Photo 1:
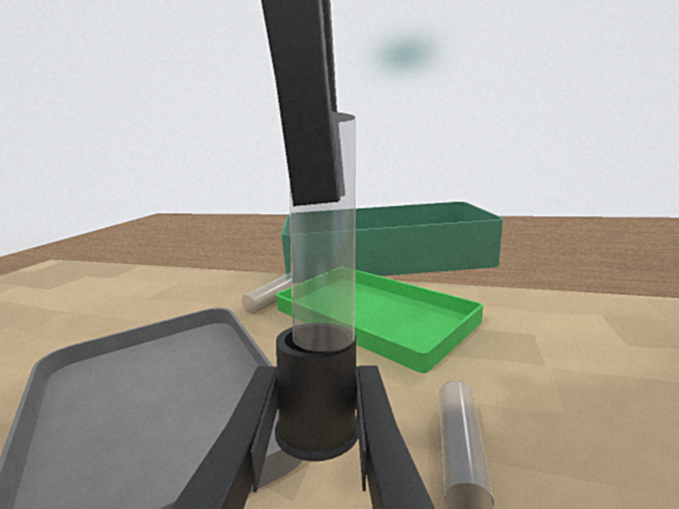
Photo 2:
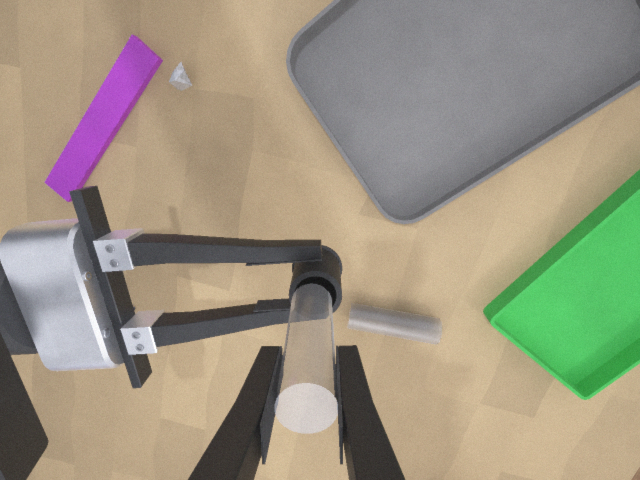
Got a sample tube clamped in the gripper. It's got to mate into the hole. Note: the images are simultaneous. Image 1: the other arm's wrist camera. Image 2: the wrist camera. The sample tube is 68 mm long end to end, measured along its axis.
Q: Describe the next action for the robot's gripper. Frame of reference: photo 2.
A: Shift the sample tube 1.6 mm right and 2.9 mm to the near side. Then guide it straight in.
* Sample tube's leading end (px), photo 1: (323, 340)
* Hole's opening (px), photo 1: (316, 338)
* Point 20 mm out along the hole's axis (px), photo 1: (315, 279)
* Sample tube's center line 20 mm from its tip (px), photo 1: (323, 280)
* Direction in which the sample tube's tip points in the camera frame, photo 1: [0.00, 0.98, 0.19]
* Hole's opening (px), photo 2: (315, 295)
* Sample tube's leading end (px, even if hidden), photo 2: (311, 300)
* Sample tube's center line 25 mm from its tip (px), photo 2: (310, 329)
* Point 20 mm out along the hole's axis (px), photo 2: (314, 317)
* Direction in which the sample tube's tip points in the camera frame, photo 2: [0.00, -0.32, 0.95]
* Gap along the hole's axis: 0.3 mm
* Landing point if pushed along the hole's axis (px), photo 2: (311, 300)
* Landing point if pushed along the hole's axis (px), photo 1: (323, 341)
